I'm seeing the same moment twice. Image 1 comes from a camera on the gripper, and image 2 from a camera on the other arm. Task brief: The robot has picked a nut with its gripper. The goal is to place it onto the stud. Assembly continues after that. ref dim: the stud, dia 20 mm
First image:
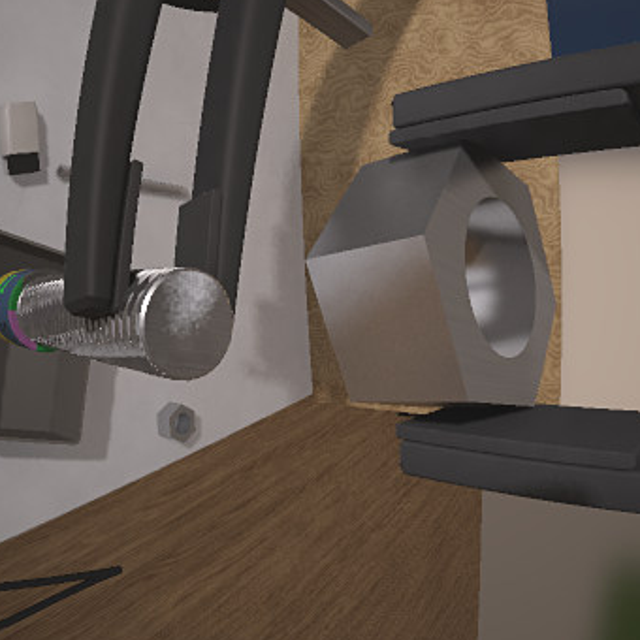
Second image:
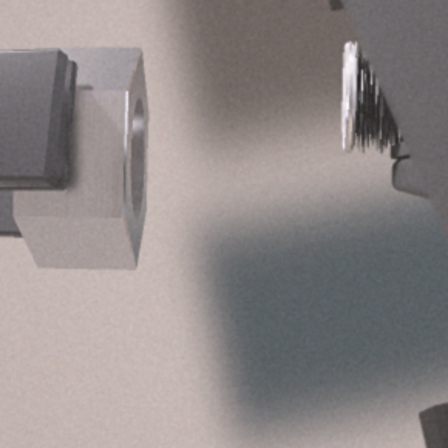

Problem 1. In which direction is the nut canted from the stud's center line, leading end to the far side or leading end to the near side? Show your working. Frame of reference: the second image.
If it were straight, the nut would be seen about 103° from end-on
It's seen about 96° from end-on
Its back end leans 103 - 96 = 7° to the near side, so its leading end points to the far side
Answer: Far side
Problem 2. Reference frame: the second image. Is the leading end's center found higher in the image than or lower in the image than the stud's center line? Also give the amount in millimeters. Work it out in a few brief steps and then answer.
Leading end at (138, 158), stud at (344, 97)
Gap along the axis ≈ 34.1 mm
Pushed straight on, it lands at (345, 159)
Its miss has a component of 61.3 px toward the bottom of the picture
Scale that way ≈ 5.95 px/mm
Offset = 61.3 / 5.95 = 10.3 mm
Answer: 10.3 mm lower
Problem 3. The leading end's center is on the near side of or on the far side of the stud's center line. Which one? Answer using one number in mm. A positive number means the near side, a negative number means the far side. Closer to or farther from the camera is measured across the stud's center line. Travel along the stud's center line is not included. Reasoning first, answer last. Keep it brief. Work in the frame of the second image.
The second image: leading end at (138, 158), stud at (344, 97)
The first image: leading end at (396, 292), stud at (190, 324)
Let g be the gap along the axis, d the offset away from the second image's camera, and s the offset downward in the second image
s ≈ 10.3 mm
In the second image it looks 33.8 mm out along the axis: 1.0 g + 0.03 d = 33.8
In the first image it looks -6.7 mm across the axis (down is positive): 0.98 d + 0.18 s = -6.7
Solving: g = 34.1 mm, d = -8.7 mm
Answer: 8.7
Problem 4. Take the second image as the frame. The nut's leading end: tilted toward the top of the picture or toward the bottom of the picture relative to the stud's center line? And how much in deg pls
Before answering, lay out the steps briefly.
Leading end at (138, 158)
10 mm back along its center line: (79, 157)
If it were straight, that would be at (80, 158)
The difference has a component of 1.2 px toward the top of the picture
At about 6.01 px/mm, that's 1.2 / 6.01 = 0.2 mm
Its back end leans asin(0.2 / 10) = 1° that way, so its leading end points toward the bottom of the picture
Answer: 1° down
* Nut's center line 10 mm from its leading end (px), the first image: (457, 283)
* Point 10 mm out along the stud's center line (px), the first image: (224, 327)
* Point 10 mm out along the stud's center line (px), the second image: (286, 97)
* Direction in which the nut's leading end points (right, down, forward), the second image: [0.99, 0.02, 0.15]
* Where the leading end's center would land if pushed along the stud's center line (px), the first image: (246, 291)
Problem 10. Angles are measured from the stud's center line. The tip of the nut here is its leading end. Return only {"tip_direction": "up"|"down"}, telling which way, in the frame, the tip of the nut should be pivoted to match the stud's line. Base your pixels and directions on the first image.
{"tip_direction": "up"}
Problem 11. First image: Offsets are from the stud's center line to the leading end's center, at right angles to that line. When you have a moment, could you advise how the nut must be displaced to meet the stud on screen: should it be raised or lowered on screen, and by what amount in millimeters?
Lowered, 6.0 mm
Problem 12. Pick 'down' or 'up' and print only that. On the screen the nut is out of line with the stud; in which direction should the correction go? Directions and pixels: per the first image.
down
